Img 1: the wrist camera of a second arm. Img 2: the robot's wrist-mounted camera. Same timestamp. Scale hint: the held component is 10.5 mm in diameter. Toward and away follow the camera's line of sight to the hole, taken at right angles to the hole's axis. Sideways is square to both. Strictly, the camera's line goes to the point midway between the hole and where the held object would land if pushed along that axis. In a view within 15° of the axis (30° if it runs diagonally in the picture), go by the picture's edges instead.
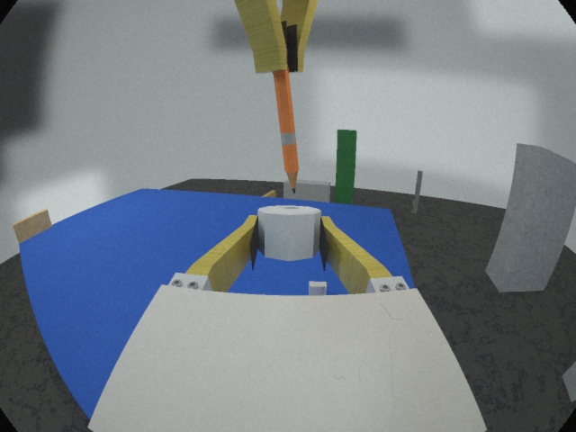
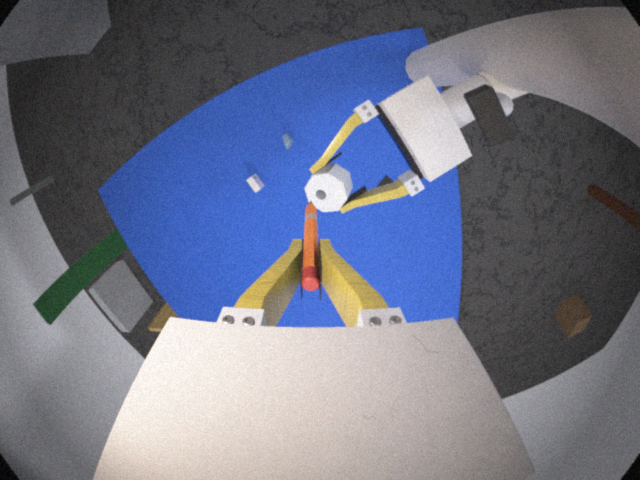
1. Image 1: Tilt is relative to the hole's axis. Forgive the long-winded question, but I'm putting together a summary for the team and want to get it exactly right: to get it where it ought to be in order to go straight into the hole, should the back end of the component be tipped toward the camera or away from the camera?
Away
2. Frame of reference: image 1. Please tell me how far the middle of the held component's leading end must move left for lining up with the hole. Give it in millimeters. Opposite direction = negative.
1.9
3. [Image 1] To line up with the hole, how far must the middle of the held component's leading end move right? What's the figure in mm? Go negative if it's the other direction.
-1.9
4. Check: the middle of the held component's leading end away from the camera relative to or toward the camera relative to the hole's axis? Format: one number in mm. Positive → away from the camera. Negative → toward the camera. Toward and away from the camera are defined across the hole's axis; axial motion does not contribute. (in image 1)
7.6
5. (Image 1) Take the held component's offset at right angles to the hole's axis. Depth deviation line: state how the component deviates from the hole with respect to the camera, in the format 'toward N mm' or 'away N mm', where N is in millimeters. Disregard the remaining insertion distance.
away 7.6 mm
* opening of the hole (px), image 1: [291, 207]
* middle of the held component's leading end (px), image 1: [294, 193]
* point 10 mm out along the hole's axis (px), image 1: [291, 194]
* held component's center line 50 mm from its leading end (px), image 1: [287, 128]
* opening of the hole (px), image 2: [320, 194]
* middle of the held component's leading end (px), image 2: [310, 201]
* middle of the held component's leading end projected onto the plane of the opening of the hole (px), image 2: [314, 196]
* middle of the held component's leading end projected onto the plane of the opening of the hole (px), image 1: [293, 206]
